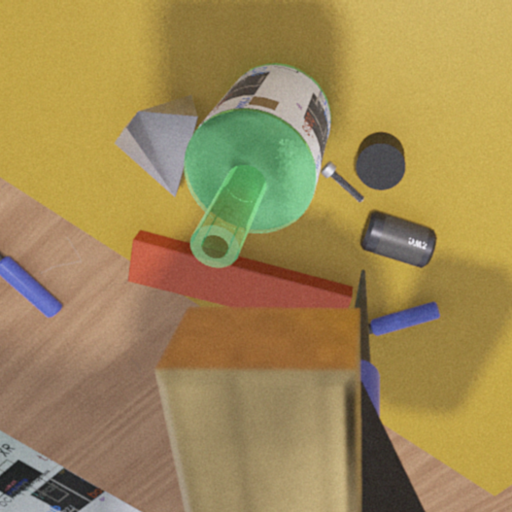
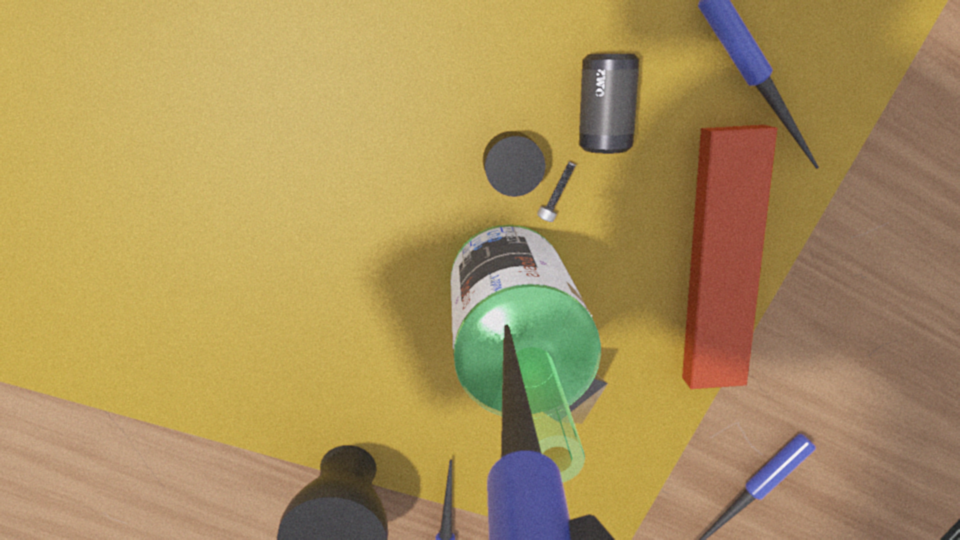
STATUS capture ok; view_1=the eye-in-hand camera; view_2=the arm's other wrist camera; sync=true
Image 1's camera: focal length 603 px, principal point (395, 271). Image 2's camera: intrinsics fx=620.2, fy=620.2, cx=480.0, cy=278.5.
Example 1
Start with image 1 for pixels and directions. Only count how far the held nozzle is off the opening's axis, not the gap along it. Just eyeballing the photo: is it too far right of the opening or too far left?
It's too far right.
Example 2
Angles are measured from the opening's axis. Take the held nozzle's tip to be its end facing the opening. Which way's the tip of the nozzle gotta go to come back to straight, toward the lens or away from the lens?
Toward
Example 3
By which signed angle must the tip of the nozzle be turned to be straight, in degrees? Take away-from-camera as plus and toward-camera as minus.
-3°
